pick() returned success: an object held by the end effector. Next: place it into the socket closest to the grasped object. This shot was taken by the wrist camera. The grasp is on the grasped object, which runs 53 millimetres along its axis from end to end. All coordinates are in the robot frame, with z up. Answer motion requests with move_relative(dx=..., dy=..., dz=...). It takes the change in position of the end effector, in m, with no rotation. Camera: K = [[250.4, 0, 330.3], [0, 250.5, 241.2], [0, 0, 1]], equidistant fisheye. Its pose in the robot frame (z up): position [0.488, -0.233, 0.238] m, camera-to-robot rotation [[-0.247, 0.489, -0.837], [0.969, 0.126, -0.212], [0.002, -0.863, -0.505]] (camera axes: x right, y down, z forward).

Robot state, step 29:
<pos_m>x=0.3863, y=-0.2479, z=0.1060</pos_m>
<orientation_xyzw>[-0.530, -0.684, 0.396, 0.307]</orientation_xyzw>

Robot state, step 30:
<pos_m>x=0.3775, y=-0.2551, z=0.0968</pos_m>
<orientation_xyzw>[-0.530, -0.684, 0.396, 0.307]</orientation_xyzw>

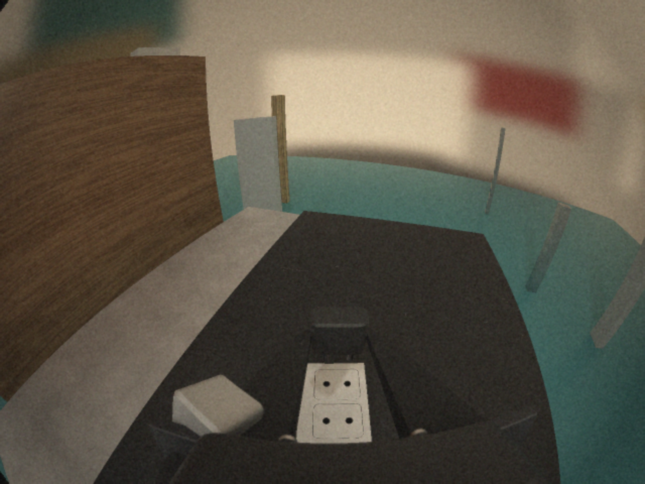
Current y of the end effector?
-0.2551 m
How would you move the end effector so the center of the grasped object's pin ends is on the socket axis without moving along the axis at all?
move_relative(dx=0.0000, dy=0.0002, dz=0.0000)
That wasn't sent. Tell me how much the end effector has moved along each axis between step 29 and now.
x=-0.0088, y=-0.0072, z=-0.0092
